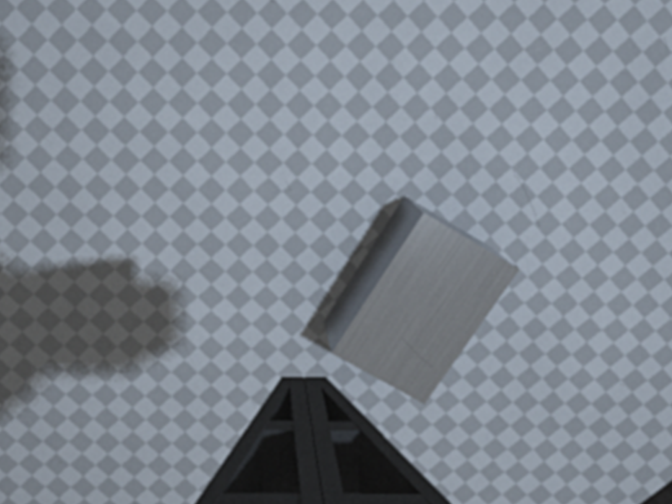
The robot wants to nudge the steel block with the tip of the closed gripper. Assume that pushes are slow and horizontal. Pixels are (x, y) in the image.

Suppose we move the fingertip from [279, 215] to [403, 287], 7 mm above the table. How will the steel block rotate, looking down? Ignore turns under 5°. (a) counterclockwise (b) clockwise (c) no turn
c
